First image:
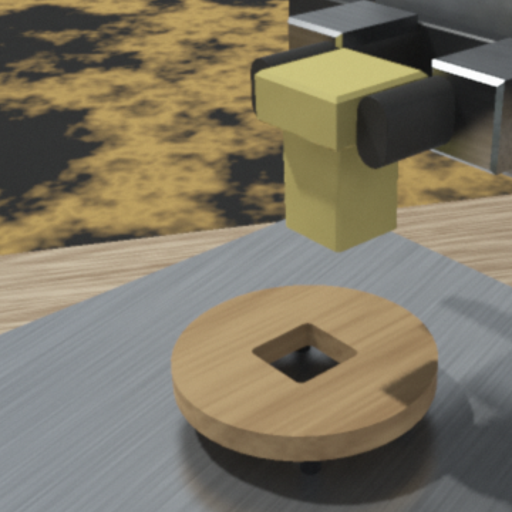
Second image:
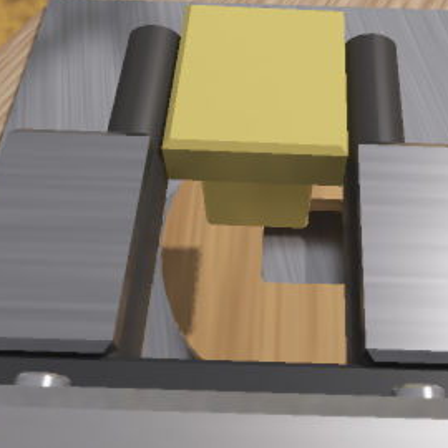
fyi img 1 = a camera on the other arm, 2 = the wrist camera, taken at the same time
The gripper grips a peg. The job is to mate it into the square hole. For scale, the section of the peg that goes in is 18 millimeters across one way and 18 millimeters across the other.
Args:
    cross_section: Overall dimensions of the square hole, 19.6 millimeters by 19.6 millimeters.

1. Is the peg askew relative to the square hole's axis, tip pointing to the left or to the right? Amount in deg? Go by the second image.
left, 1°

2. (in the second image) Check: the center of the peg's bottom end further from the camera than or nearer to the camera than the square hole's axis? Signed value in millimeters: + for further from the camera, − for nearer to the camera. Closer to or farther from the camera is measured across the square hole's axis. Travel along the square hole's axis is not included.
-4

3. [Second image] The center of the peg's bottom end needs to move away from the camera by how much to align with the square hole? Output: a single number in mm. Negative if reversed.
4

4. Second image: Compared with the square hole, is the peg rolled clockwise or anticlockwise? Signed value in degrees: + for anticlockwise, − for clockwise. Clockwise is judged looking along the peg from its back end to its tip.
-1

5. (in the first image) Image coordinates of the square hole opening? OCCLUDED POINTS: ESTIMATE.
(304, 351)

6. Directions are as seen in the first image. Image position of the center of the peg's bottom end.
(341, 226)

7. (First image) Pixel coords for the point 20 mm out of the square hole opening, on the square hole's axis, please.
(302, 281)

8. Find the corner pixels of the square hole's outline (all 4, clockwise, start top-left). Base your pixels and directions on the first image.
(248, 350), (308, 321), (361, 352), (300, 385)

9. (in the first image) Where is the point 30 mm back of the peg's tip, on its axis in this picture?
(340, 97)

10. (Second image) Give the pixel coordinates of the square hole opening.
(305, 239)

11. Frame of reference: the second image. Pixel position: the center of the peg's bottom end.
(259, 178)

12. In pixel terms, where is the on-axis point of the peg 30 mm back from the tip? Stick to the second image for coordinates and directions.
(260, 91)

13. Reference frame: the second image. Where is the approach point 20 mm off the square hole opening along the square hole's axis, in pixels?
(309, 201)

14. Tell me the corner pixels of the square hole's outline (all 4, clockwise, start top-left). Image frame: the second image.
(264, 197), (345, 199), (349, 284), (260, 282)

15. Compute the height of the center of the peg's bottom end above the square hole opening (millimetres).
37 mm

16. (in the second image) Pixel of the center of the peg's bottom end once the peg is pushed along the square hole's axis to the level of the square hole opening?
(260, 252)

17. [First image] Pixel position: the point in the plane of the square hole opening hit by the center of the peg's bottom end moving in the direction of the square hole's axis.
(342, 363)
